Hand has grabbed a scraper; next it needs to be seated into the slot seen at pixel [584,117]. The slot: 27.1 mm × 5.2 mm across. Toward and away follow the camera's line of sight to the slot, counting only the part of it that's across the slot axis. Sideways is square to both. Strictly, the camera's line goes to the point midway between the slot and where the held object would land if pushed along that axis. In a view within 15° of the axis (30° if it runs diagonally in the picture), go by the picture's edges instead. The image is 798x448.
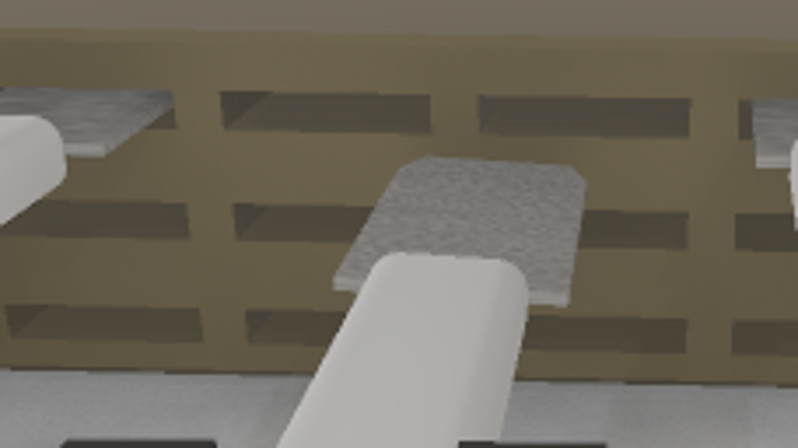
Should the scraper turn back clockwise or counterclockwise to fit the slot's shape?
counterclockwise

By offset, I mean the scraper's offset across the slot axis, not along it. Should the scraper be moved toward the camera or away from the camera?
toward the camera

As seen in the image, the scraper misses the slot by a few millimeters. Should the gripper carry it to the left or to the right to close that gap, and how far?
To the right, 7.6 mm

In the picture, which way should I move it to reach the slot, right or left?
right

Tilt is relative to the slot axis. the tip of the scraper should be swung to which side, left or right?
right

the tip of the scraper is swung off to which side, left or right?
left
